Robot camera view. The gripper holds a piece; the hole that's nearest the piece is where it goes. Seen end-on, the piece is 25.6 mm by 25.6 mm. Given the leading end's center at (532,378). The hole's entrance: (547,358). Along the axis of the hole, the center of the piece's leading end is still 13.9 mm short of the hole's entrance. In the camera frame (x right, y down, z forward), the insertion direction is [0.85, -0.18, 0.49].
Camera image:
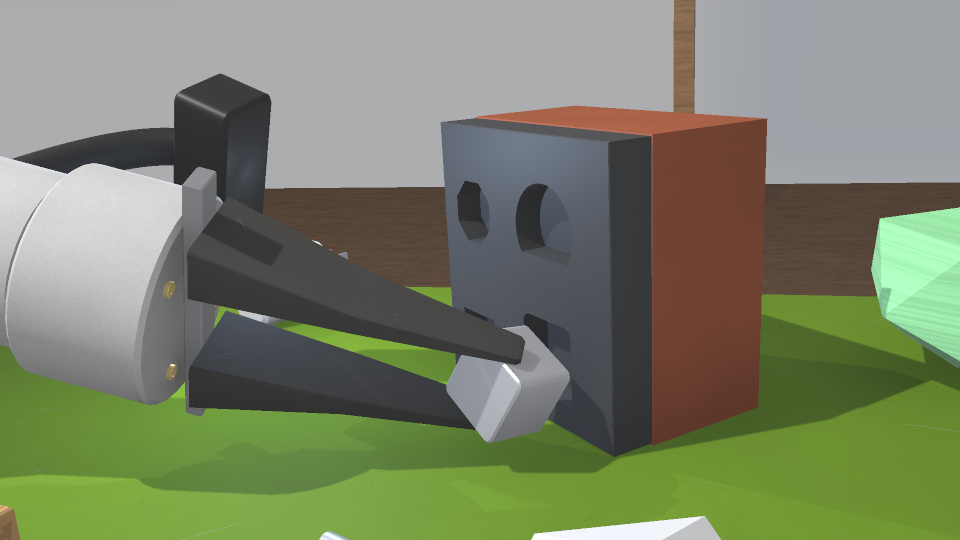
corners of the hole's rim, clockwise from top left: (523,311), (570,330), (572,407), (526,383)
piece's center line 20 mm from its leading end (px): (486,386)
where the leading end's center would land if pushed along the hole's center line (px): (567,367)
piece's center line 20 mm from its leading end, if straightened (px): (479,393)
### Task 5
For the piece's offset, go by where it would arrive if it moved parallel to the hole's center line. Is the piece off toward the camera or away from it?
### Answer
toward
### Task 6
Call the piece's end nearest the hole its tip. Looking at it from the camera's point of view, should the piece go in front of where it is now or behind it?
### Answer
behind
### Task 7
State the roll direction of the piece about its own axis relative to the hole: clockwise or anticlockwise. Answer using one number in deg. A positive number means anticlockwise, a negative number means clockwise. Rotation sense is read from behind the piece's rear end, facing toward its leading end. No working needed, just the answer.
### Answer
-27
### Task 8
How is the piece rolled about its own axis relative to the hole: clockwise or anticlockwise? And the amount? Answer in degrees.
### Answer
clockwise, 27°
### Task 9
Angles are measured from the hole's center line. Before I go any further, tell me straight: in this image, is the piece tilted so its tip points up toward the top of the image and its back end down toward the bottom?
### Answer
No
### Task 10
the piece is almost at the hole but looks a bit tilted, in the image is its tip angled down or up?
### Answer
its tip is angled down.
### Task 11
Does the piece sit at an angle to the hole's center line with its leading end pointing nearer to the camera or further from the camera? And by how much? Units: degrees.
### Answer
further, 14°
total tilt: 14°
